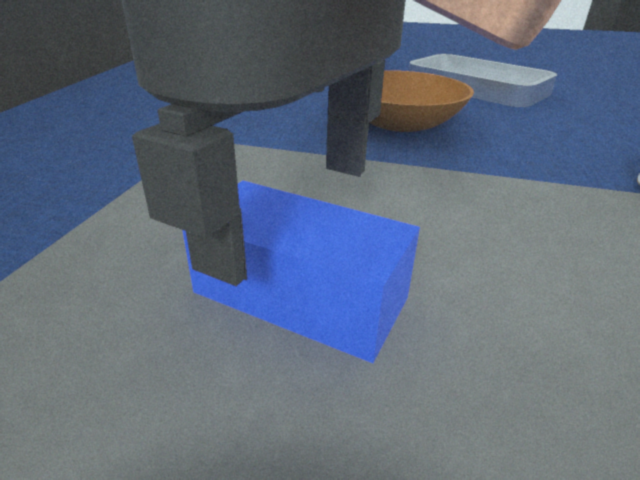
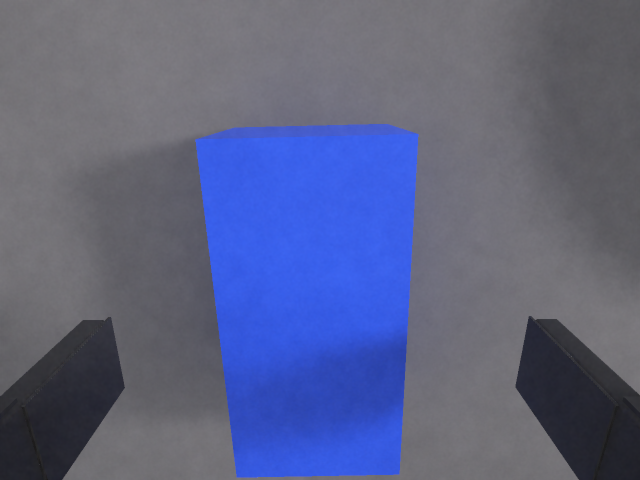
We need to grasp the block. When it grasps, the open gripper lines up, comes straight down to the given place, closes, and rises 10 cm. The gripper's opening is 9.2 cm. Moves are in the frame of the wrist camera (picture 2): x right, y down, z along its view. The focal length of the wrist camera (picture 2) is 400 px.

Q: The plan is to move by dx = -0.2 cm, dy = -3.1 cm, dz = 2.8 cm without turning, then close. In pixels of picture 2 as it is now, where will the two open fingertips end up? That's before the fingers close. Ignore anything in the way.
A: (160, 223) and (469, 223)

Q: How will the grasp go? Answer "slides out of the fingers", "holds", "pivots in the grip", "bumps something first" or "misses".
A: holds

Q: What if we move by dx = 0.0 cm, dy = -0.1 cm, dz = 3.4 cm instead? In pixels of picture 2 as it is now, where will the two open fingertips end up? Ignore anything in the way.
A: (172, 318) and (467, 317)

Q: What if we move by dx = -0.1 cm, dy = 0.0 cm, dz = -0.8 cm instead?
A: (96, 364) and (537, 363)
